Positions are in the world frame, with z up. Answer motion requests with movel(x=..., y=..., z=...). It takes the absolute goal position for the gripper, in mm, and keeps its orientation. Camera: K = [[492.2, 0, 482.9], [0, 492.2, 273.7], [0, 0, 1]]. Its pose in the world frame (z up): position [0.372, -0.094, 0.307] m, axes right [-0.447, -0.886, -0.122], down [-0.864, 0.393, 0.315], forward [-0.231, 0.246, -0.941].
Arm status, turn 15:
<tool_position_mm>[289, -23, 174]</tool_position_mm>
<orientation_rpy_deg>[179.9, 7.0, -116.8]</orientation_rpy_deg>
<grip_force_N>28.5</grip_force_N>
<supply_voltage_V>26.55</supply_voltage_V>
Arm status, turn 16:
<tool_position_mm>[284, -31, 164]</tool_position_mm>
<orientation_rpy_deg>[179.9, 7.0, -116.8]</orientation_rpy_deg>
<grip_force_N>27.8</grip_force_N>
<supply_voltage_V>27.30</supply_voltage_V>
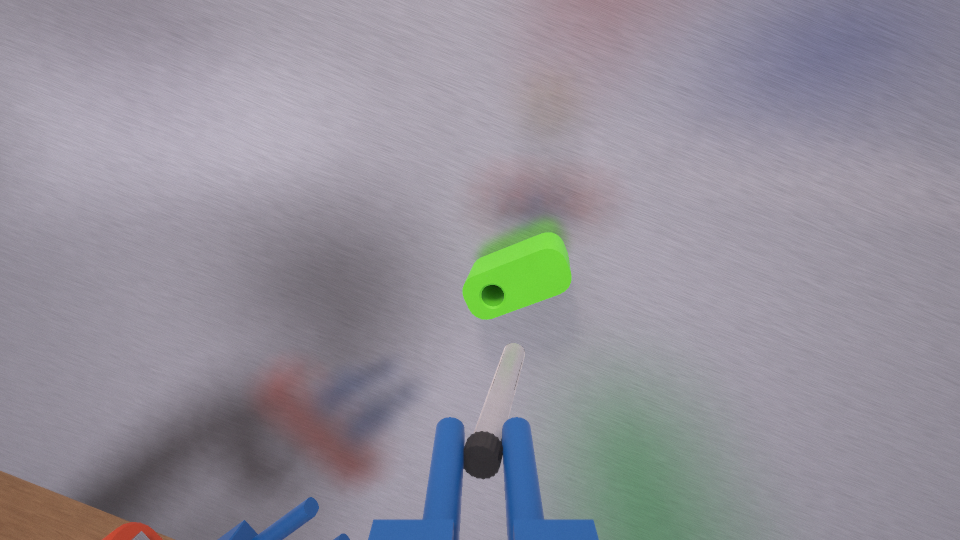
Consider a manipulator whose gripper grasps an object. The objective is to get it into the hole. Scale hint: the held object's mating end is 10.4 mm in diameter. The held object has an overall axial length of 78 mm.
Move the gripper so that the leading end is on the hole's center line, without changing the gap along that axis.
movel(x=295, y=-18, z=164)
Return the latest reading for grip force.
27.8 N
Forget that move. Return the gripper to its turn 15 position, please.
movel(x=289, y=-23, z=174)
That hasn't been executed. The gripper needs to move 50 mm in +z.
movel(x=284, y=-31, z=214)
